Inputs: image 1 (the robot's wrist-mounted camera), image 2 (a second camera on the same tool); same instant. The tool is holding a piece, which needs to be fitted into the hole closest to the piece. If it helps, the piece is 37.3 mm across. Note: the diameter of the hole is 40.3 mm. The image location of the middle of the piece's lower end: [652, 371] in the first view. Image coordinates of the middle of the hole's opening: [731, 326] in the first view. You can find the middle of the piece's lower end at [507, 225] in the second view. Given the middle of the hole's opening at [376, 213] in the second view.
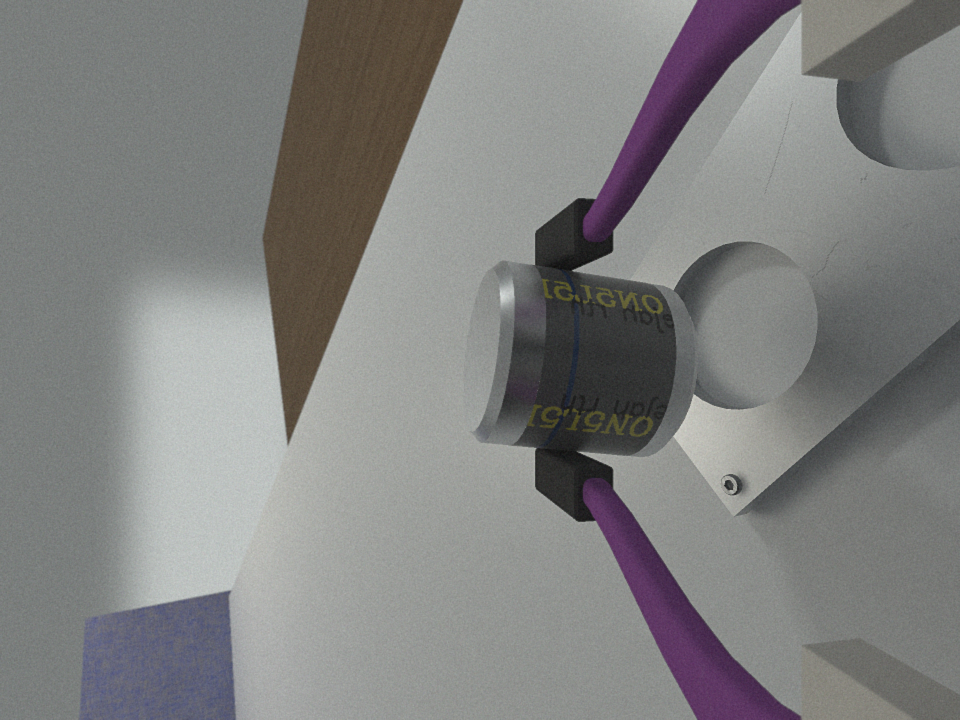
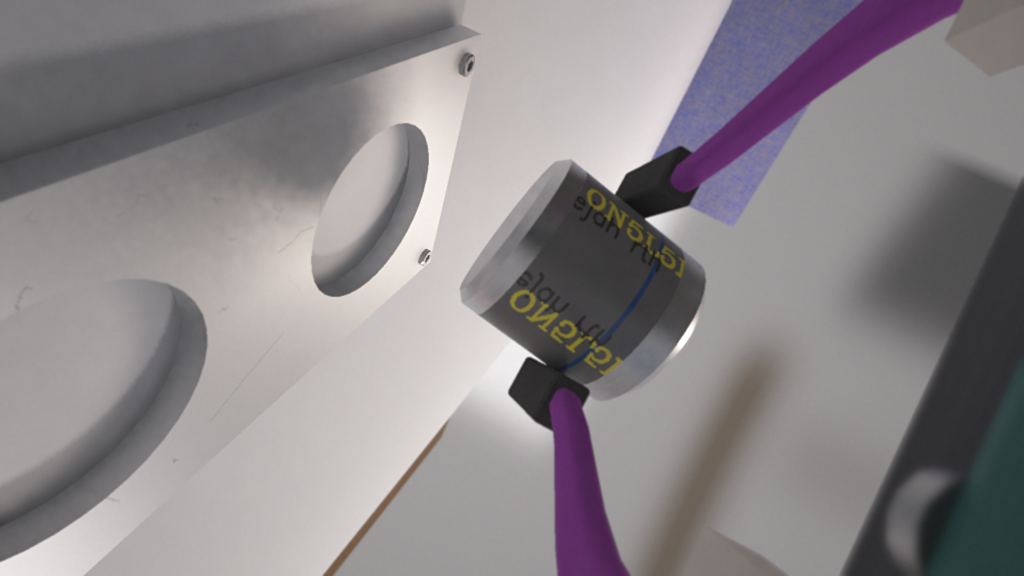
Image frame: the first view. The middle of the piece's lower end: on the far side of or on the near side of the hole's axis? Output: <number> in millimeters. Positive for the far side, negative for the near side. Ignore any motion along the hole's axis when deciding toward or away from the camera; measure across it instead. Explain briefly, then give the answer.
The first view: leading end at [652, 371], hole at [731, 326]
The second view: leading end at [507, 225], hole at [376, 213]
Let g be the gap along the axis, d the offset away from the first view's camera, and s the offset downward in the first view
s ≈ 10.8 mm
In the first view it looks 14.8 mm out along the axis: 0.58 g + 0.82 d - 0.05 s = 14.8
In the second view it looks 24.3 mm out along the axis: 0.91 g + 0.42 d + 0.06 s = 24.3
Solving: g = 25.8 mm, d = 0.5 mm
Final answer: +0.5
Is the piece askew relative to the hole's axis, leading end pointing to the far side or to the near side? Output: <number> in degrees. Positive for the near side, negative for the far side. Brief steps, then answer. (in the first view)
If it were straight, the piece would be seen about 42° from end-on
It's seen about 61° from end-on
Its rear end leans 61 - 42 = 19° to the far side, so its leading end points to the near side
Final answer: +19
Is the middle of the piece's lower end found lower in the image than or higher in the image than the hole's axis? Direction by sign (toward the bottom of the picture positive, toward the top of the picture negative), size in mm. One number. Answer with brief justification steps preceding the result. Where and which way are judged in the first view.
Leading end at [652, 371], hole at [731, 326]
Gap along the axis ≈ 25.9 mm
Pushed straight in, it lands at [727, 370]
Its miss has a component of 44.6 px toward the bottom of the picture
Scale that way ≈ 4.13 px/mm
Offset = 44.6 / 4.13 = 10.8 mm
Final answer: +10.8
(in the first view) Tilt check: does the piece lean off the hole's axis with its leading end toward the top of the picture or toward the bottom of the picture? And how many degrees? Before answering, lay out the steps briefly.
Leading end at [652, 371]
30 mm back along its center line: [521, 355]
If it were straight, that would be at [542, 373]
The difference has a component of 16.0 px toward the top of the picture
At about 5.0 px/mm, that's 16.0 / 5.0 = 3.2 mm
Its rear end leans asin(3.2 / 30) = 6° that way, so its leading end points toward the bottom of the picture
Final answer: 6° down
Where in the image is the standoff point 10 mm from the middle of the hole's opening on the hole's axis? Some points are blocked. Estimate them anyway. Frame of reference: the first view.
[704, 324]
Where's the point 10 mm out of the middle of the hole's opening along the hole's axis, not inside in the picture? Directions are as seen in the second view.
[416, 234]
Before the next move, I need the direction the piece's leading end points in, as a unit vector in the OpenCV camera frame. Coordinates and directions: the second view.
[-0.79, -0.59, -0.16]
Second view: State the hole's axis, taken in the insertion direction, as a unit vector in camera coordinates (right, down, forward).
[-0.87, -0.47, 0.16]
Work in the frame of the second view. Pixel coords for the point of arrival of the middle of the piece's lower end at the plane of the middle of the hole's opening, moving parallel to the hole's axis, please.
[403, 172]
